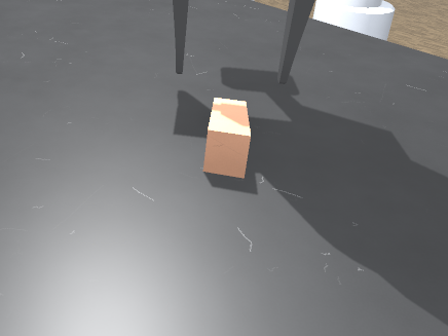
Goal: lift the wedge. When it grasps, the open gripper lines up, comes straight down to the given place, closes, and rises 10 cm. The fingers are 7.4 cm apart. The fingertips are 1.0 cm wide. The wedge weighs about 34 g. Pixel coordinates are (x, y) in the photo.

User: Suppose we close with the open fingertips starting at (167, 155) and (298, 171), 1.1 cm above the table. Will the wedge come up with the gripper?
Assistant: Yes.
